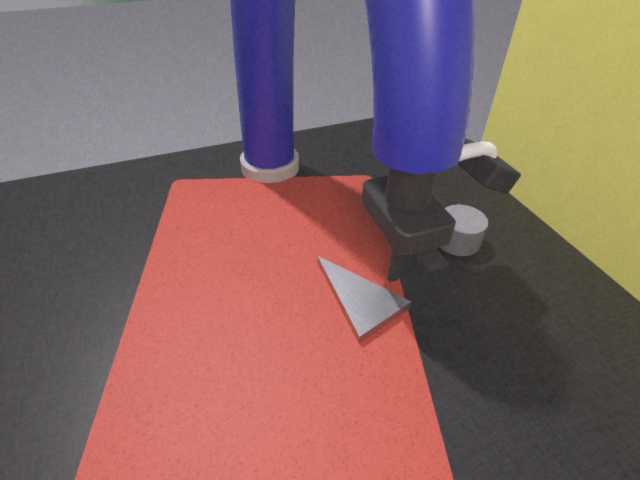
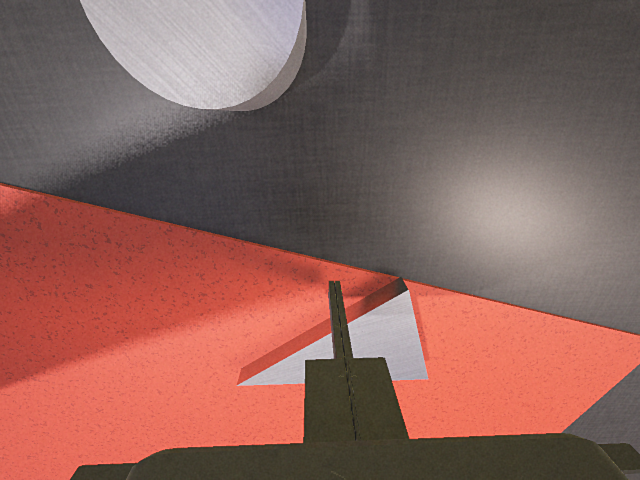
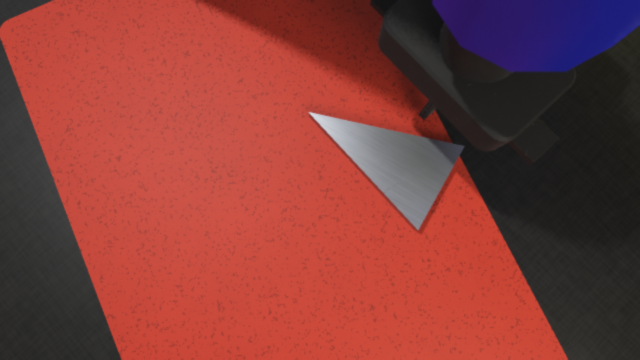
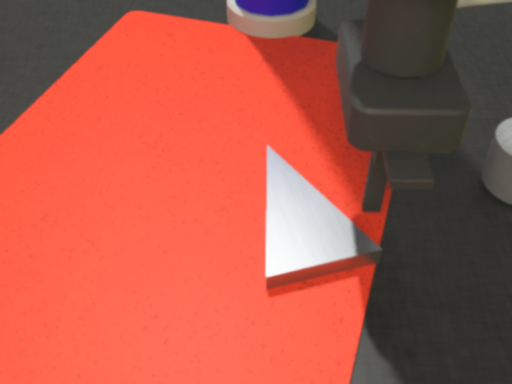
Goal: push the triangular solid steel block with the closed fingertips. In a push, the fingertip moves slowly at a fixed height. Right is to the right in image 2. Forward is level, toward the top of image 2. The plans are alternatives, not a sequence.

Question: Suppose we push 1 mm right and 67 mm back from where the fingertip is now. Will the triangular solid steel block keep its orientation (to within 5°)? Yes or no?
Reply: No

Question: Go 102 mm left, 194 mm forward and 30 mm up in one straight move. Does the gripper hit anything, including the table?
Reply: Yes

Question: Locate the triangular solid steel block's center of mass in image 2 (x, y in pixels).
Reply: (353, 347)

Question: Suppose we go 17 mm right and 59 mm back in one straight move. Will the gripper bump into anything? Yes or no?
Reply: Yes

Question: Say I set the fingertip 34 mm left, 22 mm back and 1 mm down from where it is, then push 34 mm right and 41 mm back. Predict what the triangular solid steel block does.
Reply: It slides, and turns counterclockwise by about 35° (seen from above).

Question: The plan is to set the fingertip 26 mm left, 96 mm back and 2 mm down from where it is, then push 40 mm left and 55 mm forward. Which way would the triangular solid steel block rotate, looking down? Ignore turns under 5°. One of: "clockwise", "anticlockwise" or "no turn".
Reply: clockwise

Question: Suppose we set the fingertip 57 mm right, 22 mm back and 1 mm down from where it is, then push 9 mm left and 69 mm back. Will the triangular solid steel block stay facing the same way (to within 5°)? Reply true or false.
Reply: false

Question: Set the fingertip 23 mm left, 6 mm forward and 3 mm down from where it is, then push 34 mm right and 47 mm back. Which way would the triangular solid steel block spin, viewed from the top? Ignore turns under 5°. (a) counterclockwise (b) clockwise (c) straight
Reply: c

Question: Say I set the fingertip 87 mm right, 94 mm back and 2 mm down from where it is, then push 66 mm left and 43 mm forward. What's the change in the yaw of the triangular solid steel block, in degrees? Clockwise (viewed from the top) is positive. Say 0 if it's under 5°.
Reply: -18

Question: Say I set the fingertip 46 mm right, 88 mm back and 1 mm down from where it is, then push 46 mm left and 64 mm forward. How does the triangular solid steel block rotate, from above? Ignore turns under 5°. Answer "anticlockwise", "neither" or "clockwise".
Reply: anticlockwise

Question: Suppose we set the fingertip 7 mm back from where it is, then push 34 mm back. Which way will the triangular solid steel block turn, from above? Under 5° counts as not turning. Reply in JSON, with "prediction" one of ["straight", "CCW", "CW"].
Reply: {"prediction": "CCW"}

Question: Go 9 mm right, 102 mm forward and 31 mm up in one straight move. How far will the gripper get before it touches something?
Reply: All the way

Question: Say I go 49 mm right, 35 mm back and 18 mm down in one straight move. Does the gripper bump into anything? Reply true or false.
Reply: true

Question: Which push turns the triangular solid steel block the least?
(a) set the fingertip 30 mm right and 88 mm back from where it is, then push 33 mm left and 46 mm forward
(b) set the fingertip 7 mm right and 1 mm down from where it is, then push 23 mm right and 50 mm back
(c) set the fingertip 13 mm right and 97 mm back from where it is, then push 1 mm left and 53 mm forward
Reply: (c)

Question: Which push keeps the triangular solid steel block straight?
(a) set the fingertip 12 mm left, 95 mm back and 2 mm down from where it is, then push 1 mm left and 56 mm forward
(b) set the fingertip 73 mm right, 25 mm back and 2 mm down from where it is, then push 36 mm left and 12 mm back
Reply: (b)
